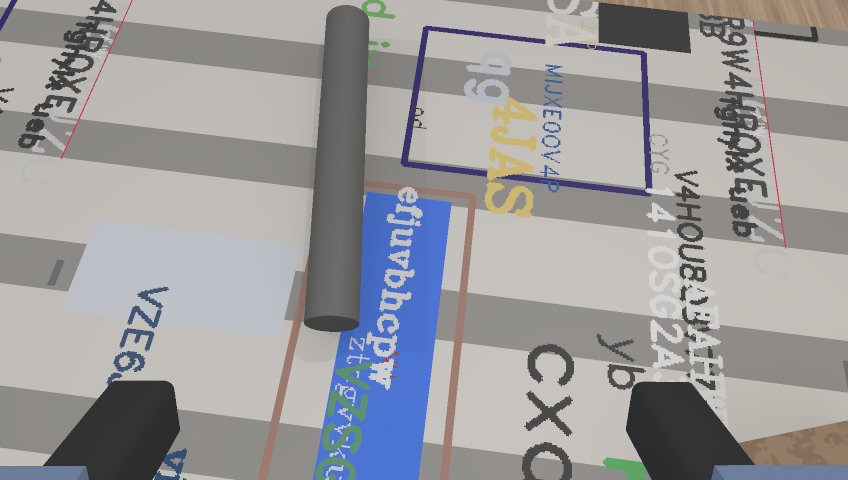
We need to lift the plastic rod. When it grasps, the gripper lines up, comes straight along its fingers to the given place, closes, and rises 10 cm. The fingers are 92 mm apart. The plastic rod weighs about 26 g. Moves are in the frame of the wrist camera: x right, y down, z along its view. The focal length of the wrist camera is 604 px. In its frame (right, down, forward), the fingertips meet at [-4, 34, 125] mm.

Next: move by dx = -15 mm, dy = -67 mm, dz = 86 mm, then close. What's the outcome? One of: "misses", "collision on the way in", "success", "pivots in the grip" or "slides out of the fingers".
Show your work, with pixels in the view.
Open fingertips: [238, 143] and [502, 147]
Their height above the table: 12 mm
Way in: clear.
The fingers overlap it by 13 mm from their tips.
Width at the pads: 15 mm
Once gripped, the pads press on it about 15° from head-on.
Weight: about 26 g
Center of mass: [340, 154]
The pads can hold that.
Answer: success

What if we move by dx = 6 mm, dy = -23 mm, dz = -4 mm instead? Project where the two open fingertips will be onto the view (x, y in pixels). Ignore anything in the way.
[202, 290] and [662, 293]

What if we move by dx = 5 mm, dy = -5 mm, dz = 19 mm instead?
[233, 359] and [620, 361]
